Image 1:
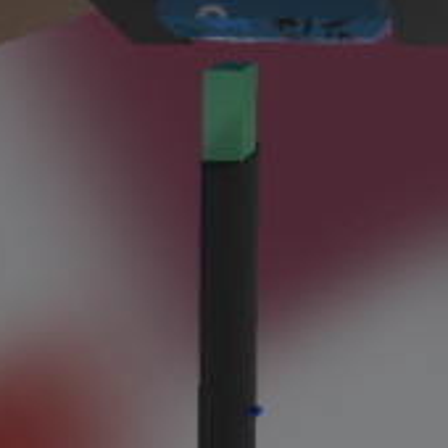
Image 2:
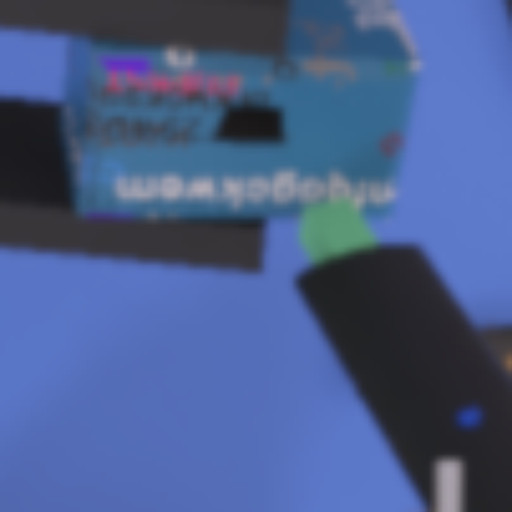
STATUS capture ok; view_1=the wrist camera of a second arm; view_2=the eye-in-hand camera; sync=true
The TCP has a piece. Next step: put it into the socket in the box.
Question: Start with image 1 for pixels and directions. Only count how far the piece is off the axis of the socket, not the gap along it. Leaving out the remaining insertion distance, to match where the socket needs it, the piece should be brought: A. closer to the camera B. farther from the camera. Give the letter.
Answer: A

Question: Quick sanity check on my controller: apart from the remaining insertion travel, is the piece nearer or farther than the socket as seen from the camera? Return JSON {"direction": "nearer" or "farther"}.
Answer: {"direction": "farther"}

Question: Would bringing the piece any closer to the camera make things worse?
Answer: No

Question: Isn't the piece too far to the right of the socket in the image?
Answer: No

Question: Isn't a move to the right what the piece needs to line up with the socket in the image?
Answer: Yes

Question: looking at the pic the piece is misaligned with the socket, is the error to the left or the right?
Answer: to the left

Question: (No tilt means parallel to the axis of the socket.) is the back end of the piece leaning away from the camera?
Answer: yes
